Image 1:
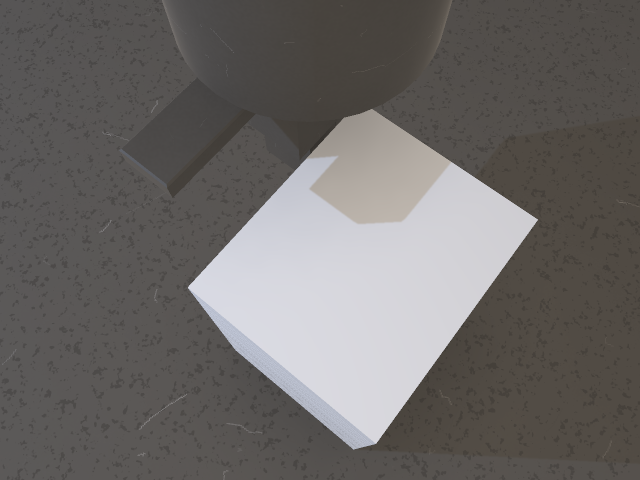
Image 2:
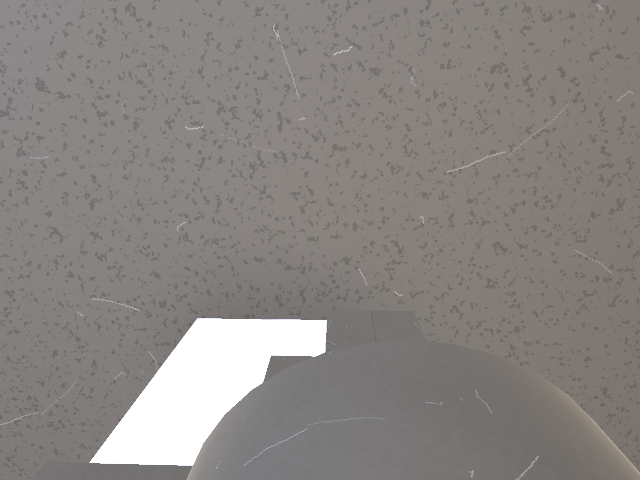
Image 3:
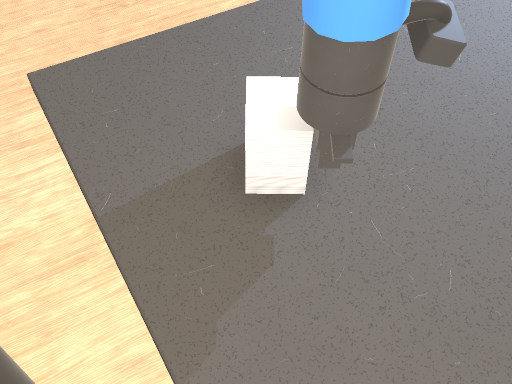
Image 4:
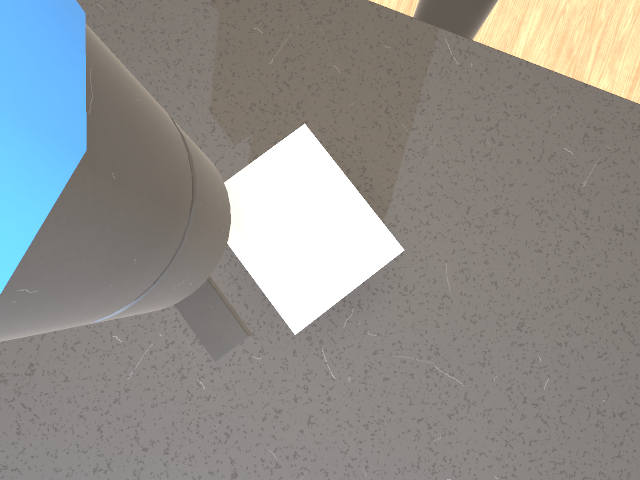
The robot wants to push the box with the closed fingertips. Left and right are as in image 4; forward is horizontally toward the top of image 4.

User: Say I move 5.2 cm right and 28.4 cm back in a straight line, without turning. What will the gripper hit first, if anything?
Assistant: Nothing
